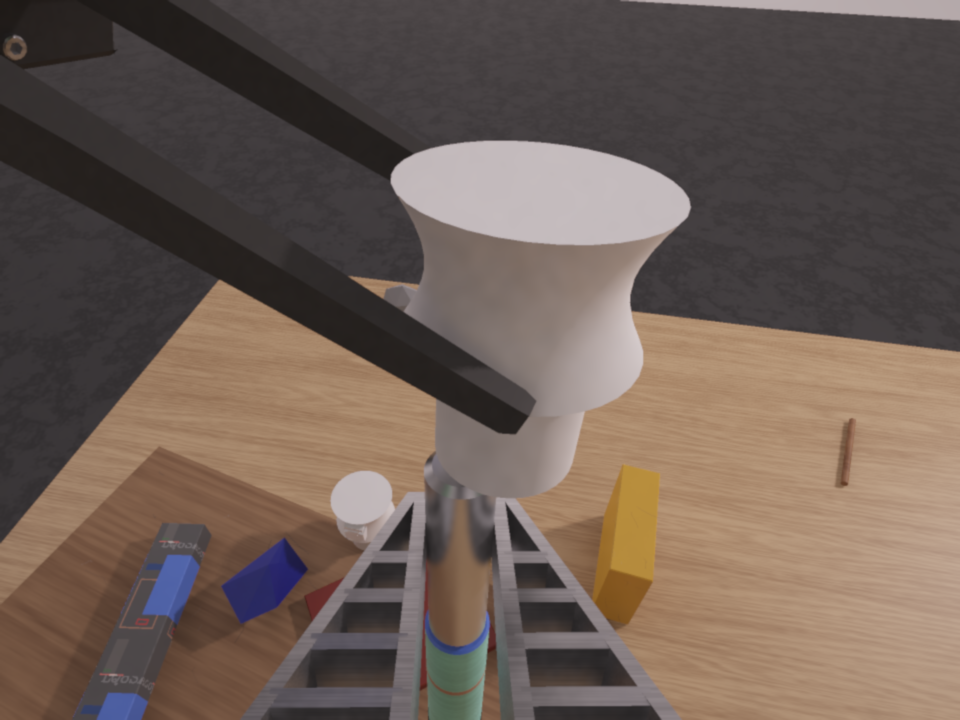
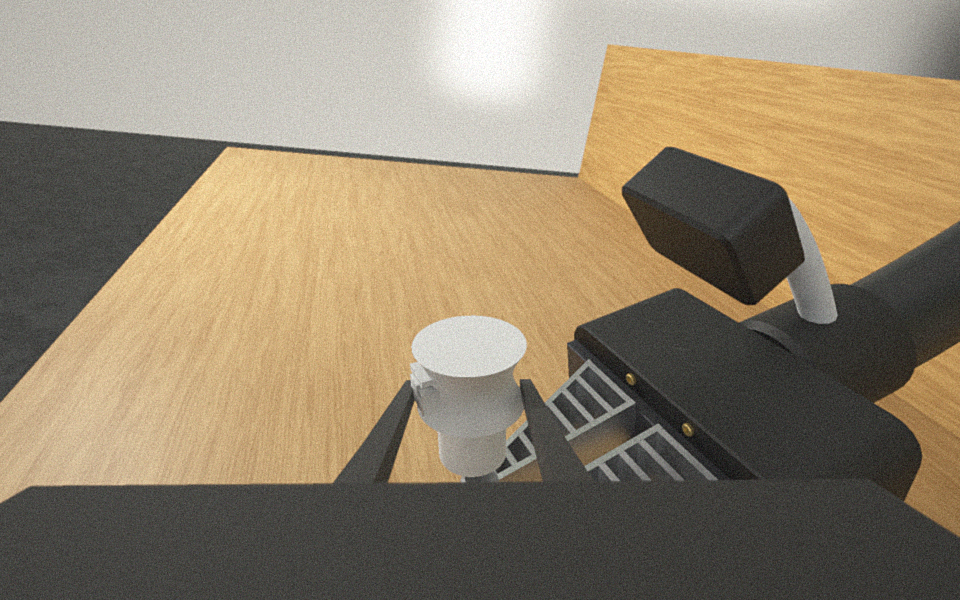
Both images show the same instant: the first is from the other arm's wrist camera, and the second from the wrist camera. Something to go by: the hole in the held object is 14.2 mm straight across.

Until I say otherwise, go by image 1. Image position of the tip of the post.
[461, 464]

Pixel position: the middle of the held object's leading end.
[503, 445]

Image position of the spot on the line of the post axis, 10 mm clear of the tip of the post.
[462, 424]

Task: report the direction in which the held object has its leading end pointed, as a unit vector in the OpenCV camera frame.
[-0.06, 0.80, 0.60]

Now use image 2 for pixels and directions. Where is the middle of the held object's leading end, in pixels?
[472, 452]

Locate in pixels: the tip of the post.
[479, 477]

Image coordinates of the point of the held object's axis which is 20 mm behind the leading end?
[471, 408]

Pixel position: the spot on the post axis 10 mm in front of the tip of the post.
[479, 457]

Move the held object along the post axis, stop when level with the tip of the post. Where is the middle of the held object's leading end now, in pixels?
[472, 463]

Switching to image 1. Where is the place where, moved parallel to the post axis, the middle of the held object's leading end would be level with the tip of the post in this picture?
[501, 466]

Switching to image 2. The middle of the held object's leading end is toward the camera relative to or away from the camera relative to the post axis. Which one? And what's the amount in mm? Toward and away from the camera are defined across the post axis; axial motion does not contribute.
7.0 mm away

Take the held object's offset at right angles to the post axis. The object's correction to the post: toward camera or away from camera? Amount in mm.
Toward camera, 7.0 mm.

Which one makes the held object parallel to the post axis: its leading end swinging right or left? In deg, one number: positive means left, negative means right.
1

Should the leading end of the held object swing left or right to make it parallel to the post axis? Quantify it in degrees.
1° left

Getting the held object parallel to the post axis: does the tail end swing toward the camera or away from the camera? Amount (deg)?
1° toward

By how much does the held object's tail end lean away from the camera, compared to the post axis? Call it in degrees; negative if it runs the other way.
1

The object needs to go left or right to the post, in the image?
Right

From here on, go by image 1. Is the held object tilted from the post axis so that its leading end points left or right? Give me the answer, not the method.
left
